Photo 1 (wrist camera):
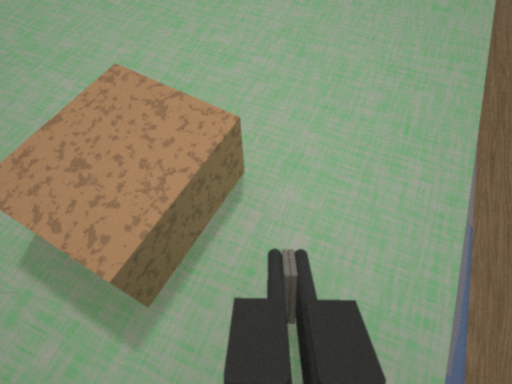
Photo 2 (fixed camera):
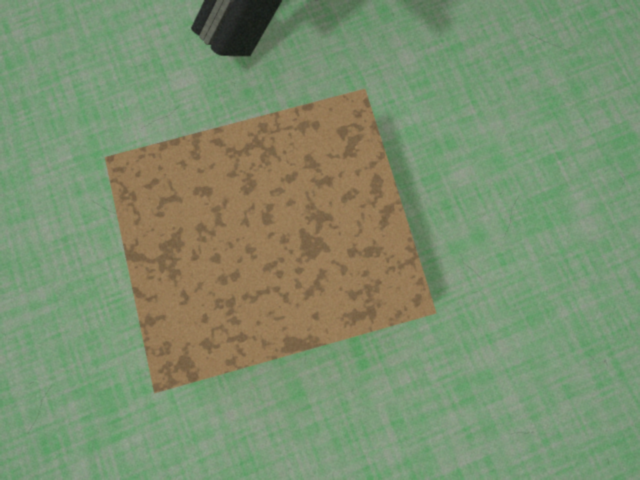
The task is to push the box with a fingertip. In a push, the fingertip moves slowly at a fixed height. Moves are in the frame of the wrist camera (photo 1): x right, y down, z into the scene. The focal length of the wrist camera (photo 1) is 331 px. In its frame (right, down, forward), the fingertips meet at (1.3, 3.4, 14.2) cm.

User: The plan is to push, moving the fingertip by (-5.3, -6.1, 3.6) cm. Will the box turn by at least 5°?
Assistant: Yes.

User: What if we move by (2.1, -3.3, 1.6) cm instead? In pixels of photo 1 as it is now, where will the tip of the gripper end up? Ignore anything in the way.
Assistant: (327, 194)

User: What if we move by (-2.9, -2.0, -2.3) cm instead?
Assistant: (210, 230)

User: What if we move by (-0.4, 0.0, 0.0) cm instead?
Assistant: (277, 271)

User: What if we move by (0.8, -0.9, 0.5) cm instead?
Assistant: (304, 249)
